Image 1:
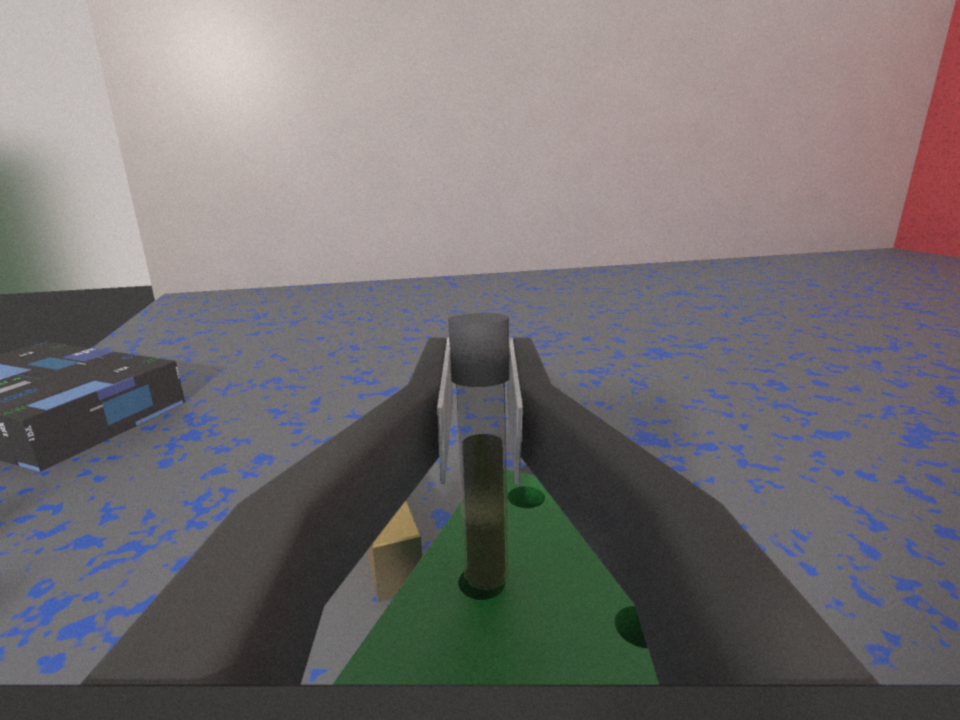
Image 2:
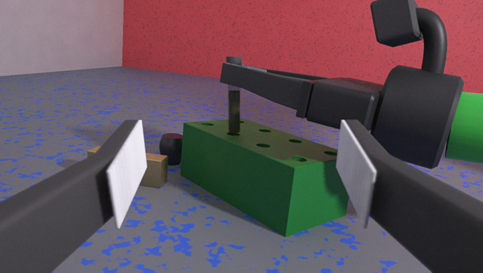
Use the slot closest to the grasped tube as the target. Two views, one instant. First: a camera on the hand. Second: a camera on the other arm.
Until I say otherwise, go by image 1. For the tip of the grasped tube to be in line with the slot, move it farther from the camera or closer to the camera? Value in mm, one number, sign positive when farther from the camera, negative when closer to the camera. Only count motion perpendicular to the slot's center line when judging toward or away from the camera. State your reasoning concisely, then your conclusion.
Image 1: tip at (486, 576), slot at (481, 581)
Image 2: tip at (234, 131), slot at (233, 134)
Let g be the gap along the axis, d the offset away from image 1's camera, and s the offset to the right in image 1
s ≈ 1.2 mm
In image 1 it looks 1.2 mm out along the axis: 0.73 g + 0.68 d = 1.2
In image 2 it looks 0.7 mm across the axis (right is positive): -0.88 d + 0.47 s = 0.7
Solving: g = 1.8 mm, d = -0.2 mm
=> 0.2
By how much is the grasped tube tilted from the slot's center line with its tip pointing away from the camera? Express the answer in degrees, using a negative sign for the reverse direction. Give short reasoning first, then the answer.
If it were straight, the grasped tube would be seen about 48° from end-on
It's seen about 54° from end-on
Its rear end leans 54 - 48 = 6° farther from the camera, so its tip points closer to the camera
=> -6
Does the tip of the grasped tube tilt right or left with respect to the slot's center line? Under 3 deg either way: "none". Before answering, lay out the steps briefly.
Tip at (486, 576)
50 mm back along its center line: (480, 379)
If it were straight, that would be at (484, 387)
The difference has a component of 4.1 px left
At about 4.63 px/mm, that's 4.1 / 4.63 = 0.9 mm
Its rear end leans asin(0.9 / 50) = 1° that way, so its tip points right
=> none
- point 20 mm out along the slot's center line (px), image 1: (480, 513)
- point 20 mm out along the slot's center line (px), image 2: (235, 111)
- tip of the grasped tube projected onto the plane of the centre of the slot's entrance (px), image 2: (234, 133)
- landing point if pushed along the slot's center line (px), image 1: (486, 582)
